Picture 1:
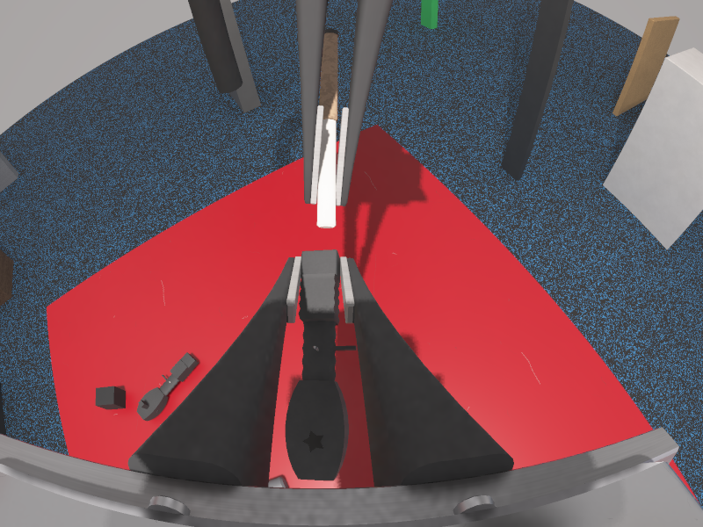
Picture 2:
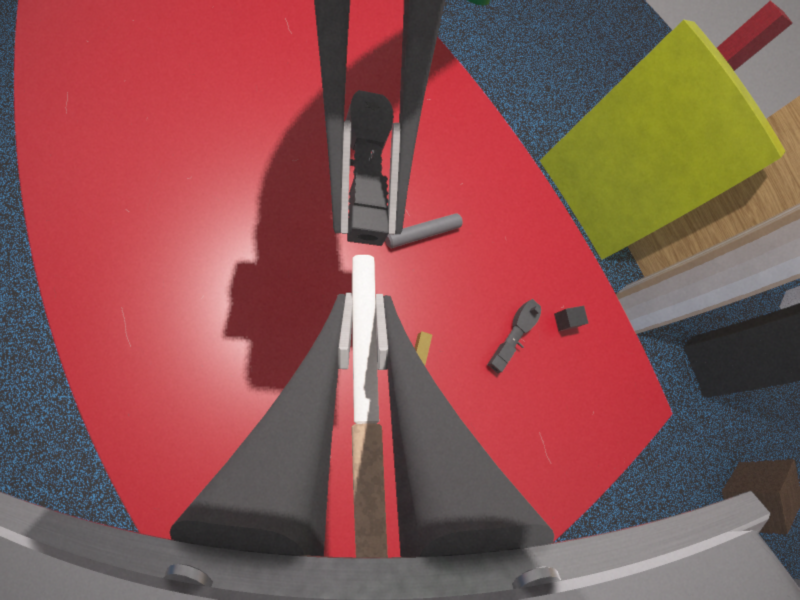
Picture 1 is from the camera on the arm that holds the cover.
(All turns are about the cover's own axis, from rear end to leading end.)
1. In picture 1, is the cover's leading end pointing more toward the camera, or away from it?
away

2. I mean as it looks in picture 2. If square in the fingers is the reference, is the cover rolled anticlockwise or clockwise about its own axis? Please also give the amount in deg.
clockwise, 11°
